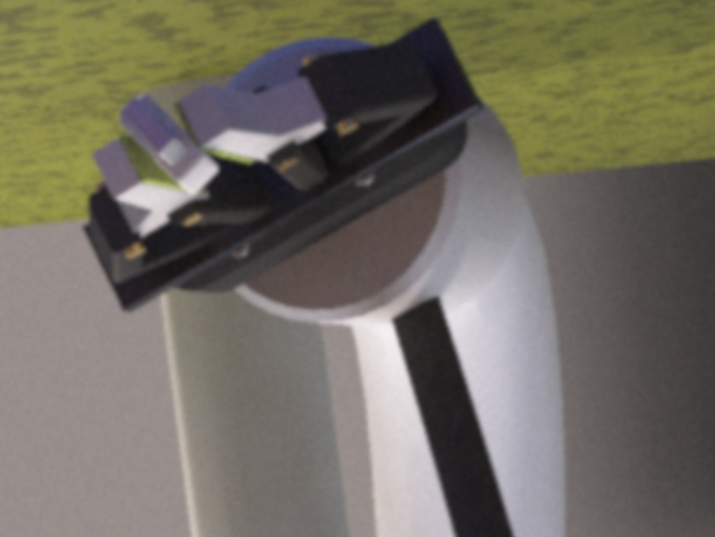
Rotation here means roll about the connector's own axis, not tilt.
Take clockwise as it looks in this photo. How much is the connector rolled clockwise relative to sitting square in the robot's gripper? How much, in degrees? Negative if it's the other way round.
-17.5
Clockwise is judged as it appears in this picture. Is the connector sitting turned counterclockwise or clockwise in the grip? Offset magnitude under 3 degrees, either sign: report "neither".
Counterclockwise
